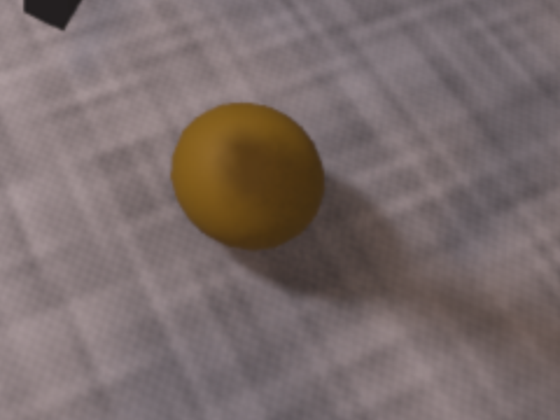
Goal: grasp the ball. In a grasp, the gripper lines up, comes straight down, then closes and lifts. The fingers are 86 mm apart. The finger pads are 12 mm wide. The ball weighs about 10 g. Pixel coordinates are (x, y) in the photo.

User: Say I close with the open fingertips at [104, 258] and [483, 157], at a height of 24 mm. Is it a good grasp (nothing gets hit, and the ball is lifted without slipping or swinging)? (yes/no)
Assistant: no
